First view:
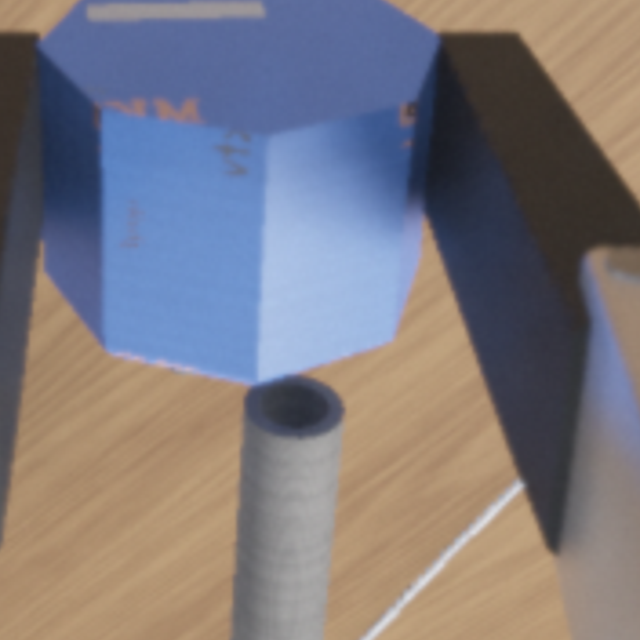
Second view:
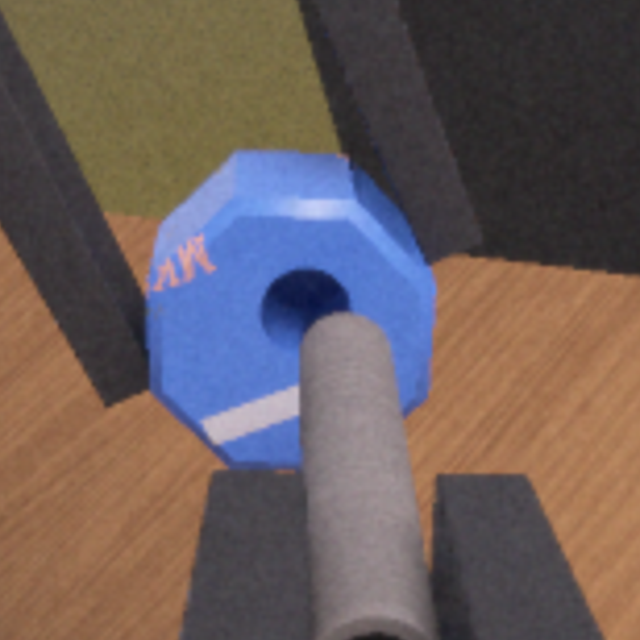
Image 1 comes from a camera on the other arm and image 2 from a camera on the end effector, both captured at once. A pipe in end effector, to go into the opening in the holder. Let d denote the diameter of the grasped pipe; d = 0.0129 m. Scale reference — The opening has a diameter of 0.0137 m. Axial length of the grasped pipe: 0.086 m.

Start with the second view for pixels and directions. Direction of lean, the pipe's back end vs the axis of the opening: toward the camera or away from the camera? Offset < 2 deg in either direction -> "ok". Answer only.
ok

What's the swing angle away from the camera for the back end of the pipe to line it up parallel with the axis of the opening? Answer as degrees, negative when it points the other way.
-1

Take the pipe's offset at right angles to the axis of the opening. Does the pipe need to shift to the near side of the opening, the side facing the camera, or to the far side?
near

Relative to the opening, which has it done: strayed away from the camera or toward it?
away
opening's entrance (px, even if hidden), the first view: x=266, y=296
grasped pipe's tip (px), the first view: x=294, y=405
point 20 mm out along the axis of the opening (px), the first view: x=260, y=427
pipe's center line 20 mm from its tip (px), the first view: x=285, y=524
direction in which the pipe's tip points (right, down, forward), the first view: [0.01, -0.89, -0.46]
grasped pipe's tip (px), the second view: x=345, y=357
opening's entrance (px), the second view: x=306, y=313
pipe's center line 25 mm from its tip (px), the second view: x=351, y=425
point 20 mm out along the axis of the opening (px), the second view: x=308, y=357
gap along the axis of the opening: 18.6 mm
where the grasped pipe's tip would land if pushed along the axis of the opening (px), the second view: x=340, y=316
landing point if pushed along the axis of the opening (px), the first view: x=301, y=284

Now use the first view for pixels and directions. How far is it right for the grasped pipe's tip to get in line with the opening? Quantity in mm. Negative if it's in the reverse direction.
-4.1
